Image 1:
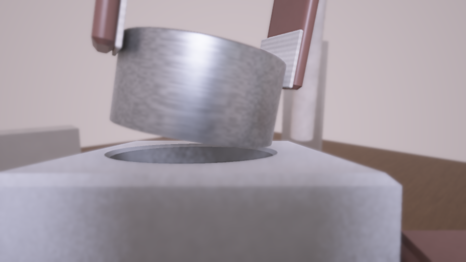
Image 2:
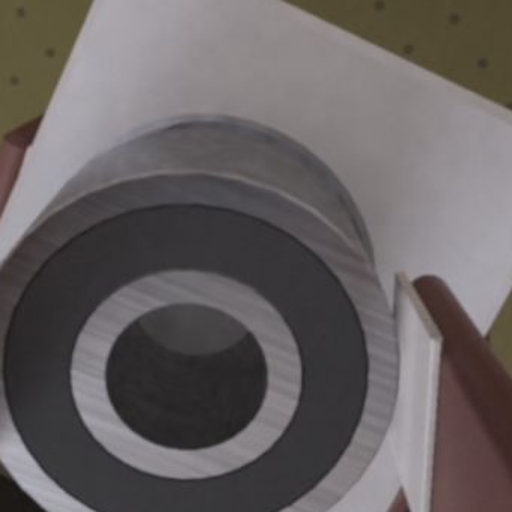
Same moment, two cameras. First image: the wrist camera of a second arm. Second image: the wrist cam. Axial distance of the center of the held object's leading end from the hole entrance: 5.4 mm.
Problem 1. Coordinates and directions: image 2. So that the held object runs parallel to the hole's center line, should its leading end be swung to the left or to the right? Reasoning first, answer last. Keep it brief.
Leading end at [196, 296]
10 mm back along its center line: [192, 334]
If it were straight, that would be at [180, 322]
The difference has a component of 11.6 px to the right
At about 9.58 px/mm, that's 11.6 / 9.58 = 1.2 mm
Its tail end leans asin(1.2 / 10) = 7° that way, so its leading end points to the left
So: Right

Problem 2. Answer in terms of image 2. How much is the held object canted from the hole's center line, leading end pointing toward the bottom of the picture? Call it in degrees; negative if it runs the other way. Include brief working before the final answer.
Leading end at [196, 296]
10 mm back along its center line: [192, 334]
If it were straight, that would be at [180, 322]
The difference has a component of 11.9 px toward the bottom of the picture
At about 9.39 px/mm, that's 11.9 / 9.39 = 1.3 mm
Its tail end leans asin(1.3 / 10) = 7° that way, so its leading end points toward the top of the picture
So: -7
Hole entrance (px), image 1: [194, 150]
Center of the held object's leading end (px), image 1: [194, 129]
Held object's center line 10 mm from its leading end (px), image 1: [200, 90]
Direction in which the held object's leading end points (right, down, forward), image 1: [-0.17, 0.98, 0.10]
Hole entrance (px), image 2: [205, 283]
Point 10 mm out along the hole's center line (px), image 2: [190, 307]
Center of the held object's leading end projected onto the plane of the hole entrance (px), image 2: [204, 284]
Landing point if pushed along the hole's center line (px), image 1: [194, 150]

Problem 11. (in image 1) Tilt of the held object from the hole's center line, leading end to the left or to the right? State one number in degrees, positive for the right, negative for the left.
-9

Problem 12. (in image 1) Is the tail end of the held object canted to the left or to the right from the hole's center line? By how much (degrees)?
Right, 9°

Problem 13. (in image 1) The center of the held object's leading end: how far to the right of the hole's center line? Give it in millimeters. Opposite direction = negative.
-0.1
